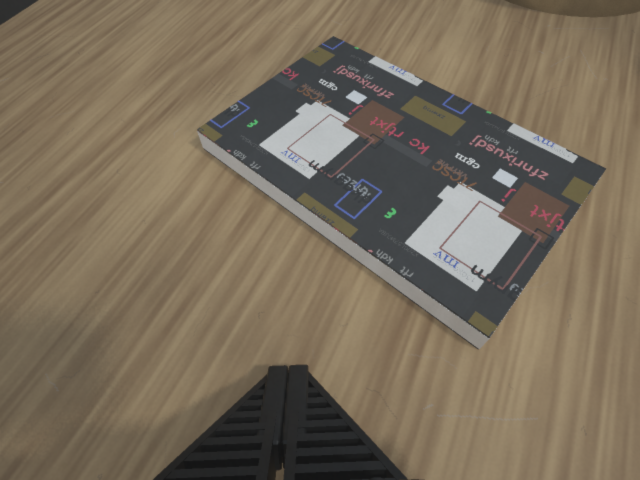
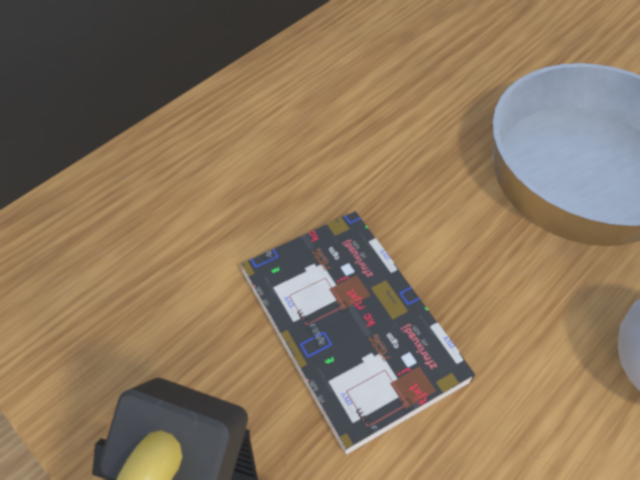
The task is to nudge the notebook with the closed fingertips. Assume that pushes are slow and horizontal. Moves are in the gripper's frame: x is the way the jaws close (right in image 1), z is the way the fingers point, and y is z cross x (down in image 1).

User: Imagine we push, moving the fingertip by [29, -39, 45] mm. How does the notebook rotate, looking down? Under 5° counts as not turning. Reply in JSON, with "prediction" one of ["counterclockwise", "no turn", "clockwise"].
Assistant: {"prediction": "no turn"}

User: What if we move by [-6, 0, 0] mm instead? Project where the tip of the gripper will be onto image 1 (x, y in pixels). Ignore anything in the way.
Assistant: [269, 377]
